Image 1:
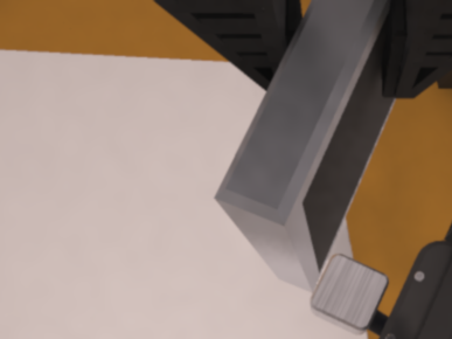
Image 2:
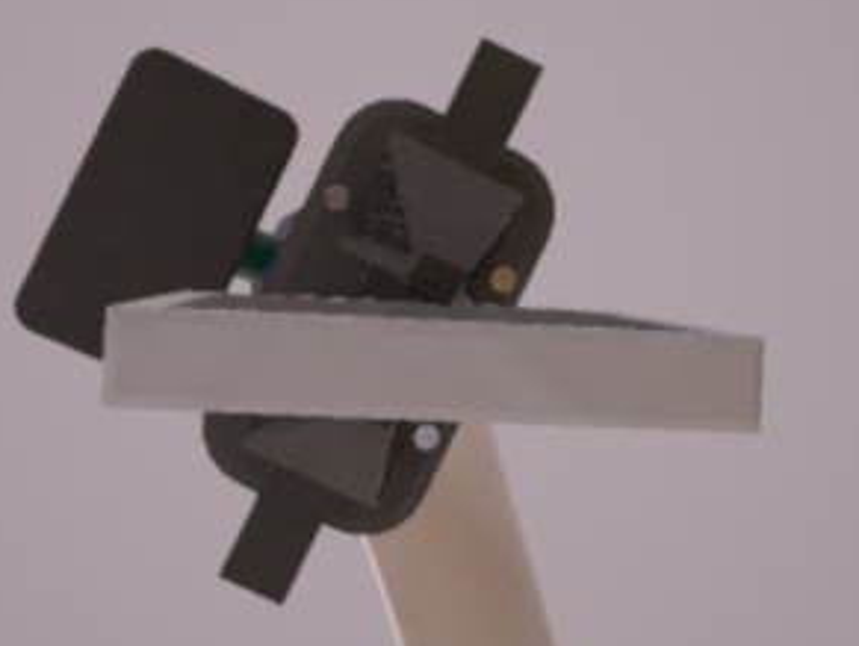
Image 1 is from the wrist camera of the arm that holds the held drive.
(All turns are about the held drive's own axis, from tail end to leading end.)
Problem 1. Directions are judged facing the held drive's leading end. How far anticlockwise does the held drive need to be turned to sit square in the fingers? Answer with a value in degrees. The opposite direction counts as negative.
-23
